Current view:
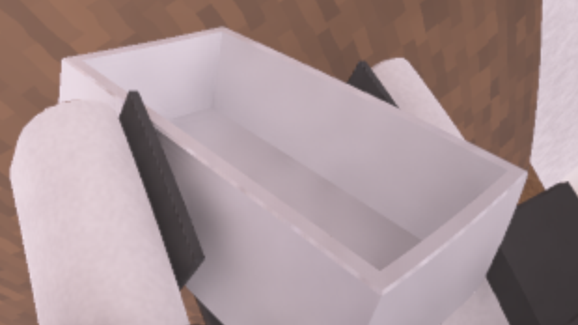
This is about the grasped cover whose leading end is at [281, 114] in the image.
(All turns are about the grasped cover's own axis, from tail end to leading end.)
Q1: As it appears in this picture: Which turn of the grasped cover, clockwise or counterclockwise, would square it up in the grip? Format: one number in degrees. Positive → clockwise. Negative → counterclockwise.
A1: 11.0
